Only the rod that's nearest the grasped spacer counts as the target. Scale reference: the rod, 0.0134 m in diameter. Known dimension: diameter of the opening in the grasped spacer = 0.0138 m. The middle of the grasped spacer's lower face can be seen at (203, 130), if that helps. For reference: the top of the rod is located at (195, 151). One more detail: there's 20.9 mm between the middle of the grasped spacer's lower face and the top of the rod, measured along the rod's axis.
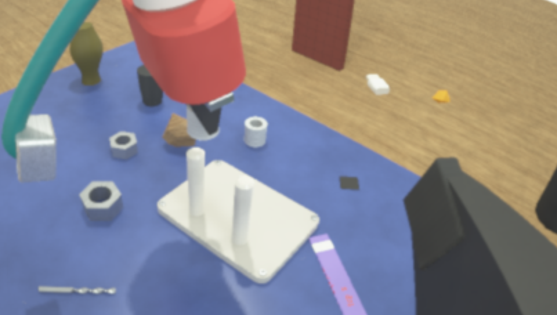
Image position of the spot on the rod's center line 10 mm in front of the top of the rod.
(195, 141)
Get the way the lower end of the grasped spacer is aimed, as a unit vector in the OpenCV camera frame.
[0.03, 0.83, 0.56]
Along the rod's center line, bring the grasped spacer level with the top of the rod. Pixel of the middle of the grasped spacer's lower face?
(203, 153)
